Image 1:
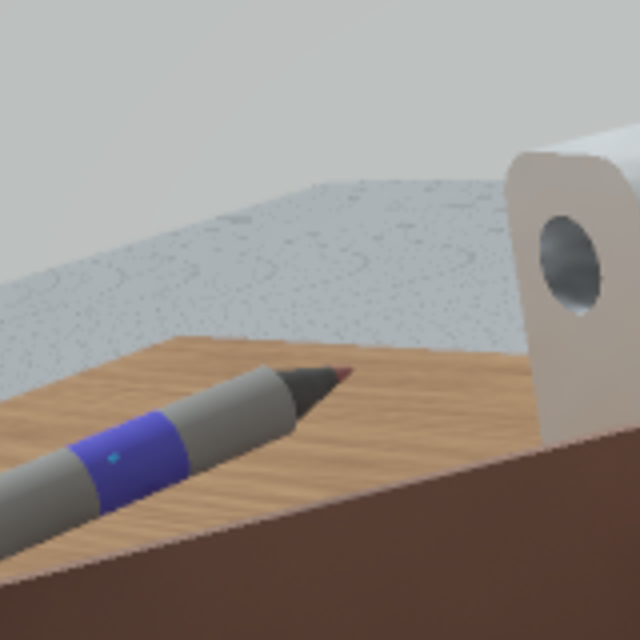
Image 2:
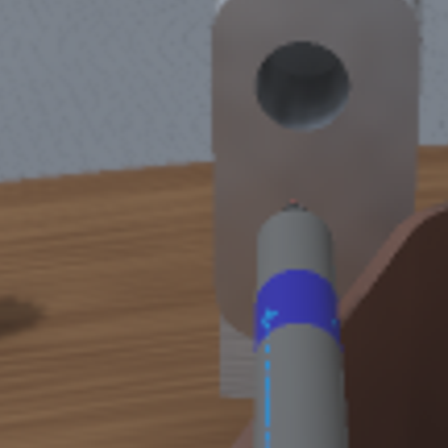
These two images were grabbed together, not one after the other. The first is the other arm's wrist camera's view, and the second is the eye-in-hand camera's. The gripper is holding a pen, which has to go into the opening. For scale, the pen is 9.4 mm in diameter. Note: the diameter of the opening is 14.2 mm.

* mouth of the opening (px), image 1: (569, 265)
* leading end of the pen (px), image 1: (351, 368)
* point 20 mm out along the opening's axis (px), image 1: (454, 299)
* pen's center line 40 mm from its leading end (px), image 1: (78, 484)
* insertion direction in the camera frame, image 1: [0.76, -0.31, 0.57]
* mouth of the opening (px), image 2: (302, 86)
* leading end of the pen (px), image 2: (293, 203)
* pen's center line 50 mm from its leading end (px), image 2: (300, 411)
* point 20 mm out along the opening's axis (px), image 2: (300, 126)
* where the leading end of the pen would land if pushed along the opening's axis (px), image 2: (299, 118)
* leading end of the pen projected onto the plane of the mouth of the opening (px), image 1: (572, 299)

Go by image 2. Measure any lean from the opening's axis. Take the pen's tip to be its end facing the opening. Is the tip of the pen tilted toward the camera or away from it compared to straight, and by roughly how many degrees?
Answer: Toward the camera, 4.5°

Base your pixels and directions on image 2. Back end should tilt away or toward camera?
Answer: toward

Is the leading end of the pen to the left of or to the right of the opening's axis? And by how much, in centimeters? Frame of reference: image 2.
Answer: left, 0.02 cm

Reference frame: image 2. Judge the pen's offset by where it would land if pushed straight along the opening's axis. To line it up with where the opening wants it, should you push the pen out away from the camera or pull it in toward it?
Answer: Pull in

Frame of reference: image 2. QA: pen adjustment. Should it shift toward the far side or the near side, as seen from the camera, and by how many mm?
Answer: Near side, 5.1 mm

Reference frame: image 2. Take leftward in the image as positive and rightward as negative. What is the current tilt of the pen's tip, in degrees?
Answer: 2.3°

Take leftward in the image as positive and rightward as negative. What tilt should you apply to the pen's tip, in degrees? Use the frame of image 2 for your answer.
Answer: -2.3°

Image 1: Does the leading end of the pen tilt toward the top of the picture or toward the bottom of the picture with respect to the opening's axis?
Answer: up

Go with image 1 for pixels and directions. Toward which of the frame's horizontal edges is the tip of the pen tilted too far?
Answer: Toward the top edge
